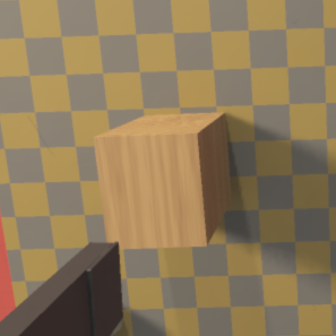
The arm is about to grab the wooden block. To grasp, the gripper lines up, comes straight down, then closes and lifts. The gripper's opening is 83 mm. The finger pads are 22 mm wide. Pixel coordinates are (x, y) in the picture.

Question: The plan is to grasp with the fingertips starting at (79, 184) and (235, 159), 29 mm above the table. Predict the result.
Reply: It's held firmly, and lifts cleanly.
